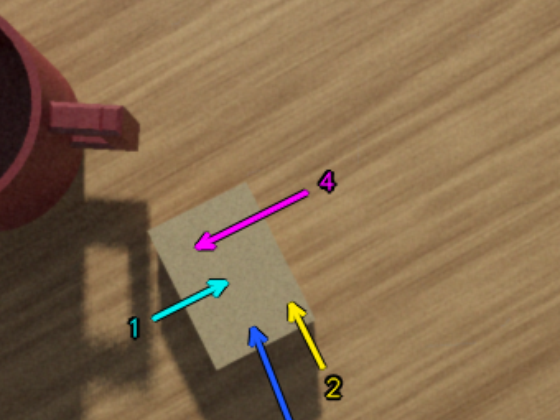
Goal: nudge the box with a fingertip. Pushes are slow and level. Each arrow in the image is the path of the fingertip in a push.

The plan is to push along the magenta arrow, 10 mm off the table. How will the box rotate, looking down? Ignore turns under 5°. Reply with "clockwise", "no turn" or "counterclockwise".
counterclockwise
